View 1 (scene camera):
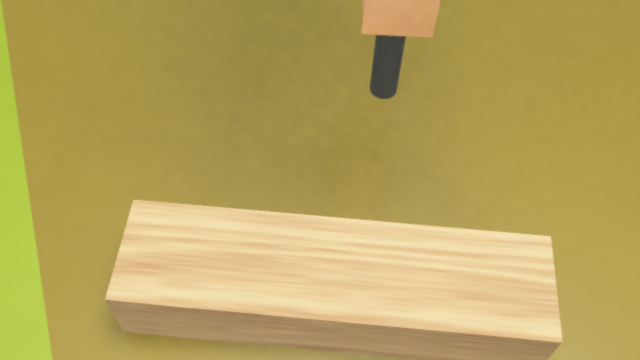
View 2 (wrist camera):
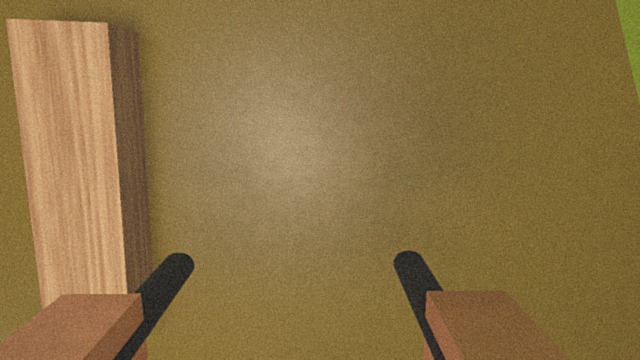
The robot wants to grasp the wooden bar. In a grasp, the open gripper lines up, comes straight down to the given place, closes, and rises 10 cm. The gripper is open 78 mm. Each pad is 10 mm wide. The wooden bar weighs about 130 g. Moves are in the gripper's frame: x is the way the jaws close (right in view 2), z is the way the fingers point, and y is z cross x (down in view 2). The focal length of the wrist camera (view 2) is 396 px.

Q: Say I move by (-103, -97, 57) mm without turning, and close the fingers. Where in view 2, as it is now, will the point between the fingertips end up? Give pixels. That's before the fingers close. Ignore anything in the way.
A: (83, 28)

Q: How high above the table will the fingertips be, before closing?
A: 7 mm

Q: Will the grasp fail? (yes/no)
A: no

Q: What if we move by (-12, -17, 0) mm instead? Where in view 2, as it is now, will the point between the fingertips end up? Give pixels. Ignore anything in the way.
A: (262, 222)

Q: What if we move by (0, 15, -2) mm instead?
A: (294, 299)

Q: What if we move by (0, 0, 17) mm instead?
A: (296, 245)

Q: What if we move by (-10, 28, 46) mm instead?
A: (280, 276)

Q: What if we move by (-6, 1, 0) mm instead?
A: (279, 265)

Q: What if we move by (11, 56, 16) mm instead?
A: (322, 357)

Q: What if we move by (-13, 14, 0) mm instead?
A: (262, 293)
